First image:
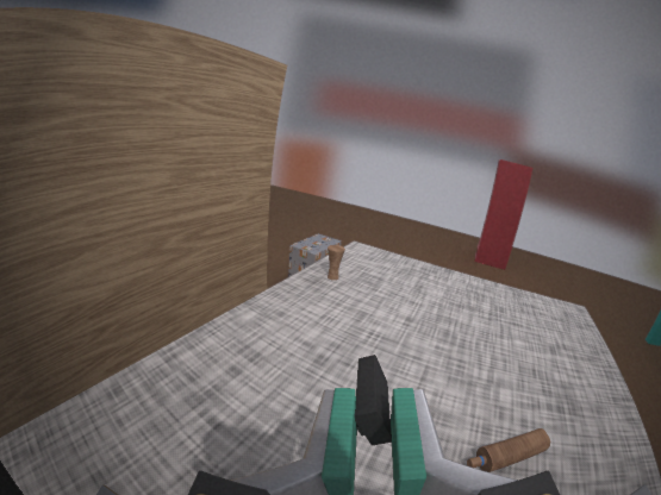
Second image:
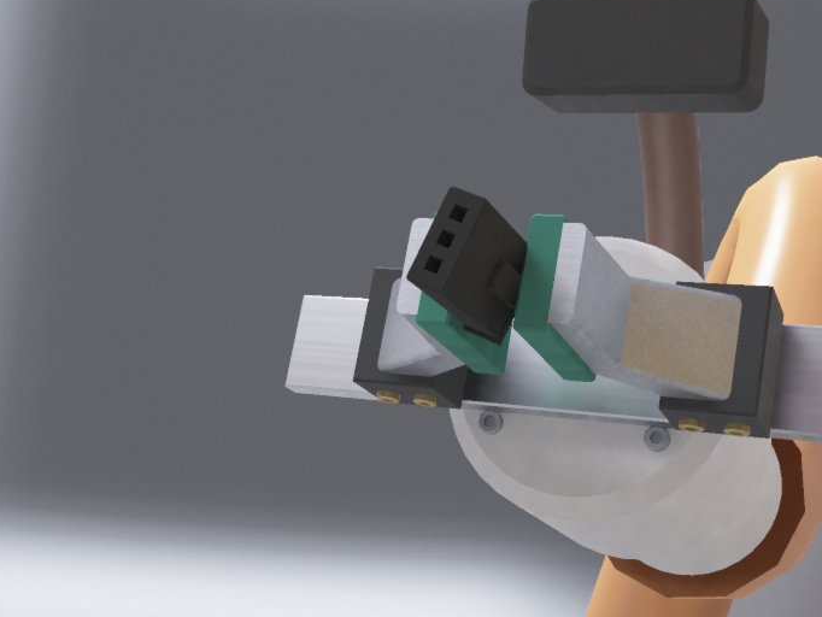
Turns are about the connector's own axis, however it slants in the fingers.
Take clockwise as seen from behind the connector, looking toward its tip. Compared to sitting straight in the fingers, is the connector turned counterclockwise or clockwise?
counterclockwise
